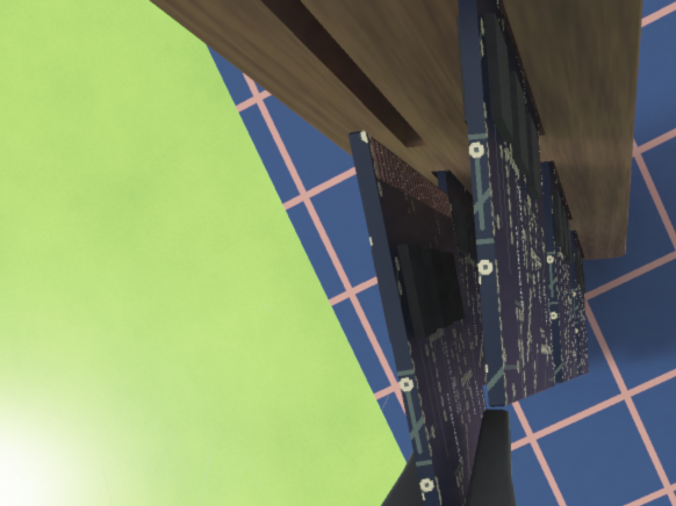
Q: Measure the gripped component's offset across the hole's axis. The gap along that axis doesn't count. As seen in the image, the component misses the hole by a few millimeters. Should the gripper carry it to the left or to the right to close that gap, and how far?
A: To the left, 5.8 mm
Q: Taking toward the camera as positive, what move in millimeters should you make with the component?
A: -1.7 mm
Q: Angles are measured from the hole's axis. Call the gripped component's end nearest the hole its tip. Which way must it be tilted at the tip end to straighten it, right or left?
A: right
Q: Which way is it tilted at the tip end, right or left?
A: left
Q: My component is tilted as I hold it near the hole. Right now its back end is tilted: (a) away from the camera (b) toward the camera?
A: a
